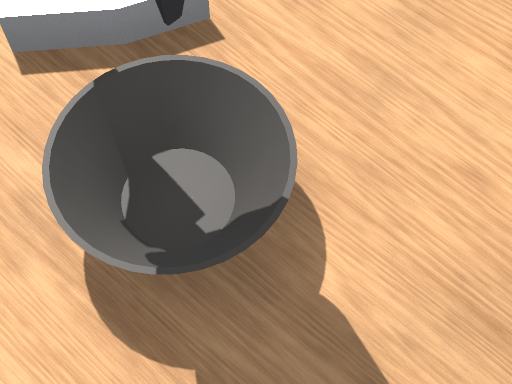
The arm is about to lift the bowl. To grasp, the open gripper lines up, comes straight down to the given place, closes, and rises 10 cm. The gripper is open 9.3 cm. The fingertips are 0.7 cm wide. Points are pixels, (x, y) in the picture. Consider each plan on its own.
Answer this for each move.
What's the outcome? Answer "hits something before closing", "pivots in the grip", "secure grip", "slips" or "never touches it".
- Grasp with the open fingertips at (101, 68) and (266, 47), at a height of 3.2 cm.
never touches it
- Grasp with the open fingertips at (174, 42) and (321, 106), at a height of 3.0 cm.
never touches it
